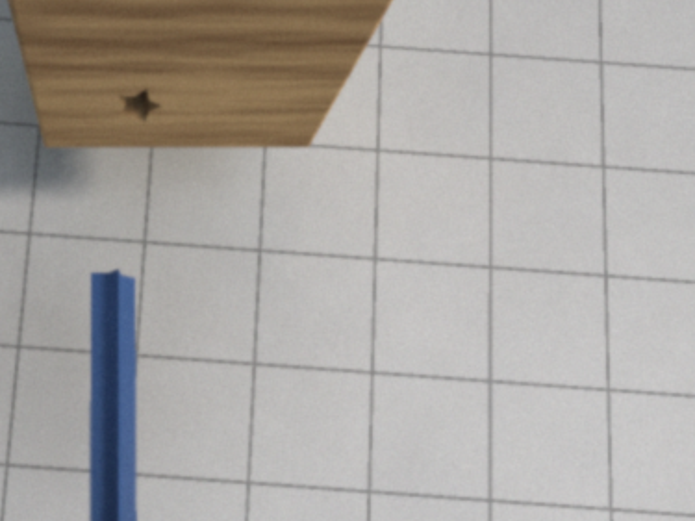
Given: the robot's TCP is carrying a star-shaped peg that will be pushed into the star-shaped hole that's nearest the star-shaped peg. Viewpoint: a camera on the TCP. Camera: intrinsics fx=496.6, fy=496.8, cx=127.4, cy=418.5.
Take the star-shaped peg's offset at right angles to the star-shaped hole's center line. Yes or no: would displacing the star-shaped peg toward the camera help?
No
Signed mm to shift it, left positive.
-4.9 mm
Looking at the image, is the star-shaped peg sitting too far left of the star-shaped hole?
Yes
